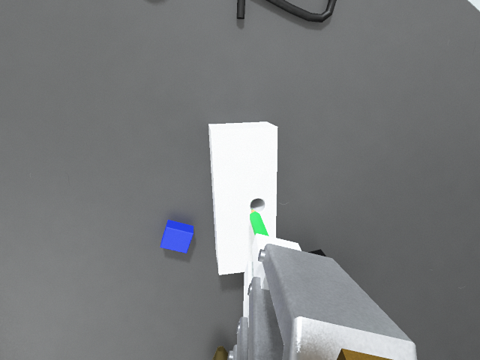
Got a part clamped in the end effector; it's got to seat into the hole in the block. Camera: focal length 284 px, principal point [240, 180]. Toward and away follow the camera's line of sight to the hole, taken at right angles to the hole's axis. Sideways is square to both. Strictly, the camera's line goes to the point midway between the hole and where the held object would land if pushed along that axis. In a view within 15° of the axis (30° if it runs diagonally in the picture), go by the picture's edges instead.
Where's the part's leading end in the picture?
[252, 209]

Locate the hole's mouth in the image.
[257, 205]

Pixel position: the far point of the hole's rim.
[261, 212]

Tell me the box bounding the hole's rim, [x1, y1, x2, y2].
[250, 198, 265, 212]

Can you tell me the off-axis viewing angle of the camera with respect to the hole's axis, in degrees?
26.4°

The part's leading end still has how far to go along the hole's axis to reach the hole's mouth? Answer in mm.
0 mm

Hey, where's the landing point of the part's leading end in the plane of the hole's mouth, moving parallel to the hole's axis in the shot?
[252, 209]

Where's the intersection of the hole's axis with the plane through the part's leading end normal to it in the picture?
[258, 206]

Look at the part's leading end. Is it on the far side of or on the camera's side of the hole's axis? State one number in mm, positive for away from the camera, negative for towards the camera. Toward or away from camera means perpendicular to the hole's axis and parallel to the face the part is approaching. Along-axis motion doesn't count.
0
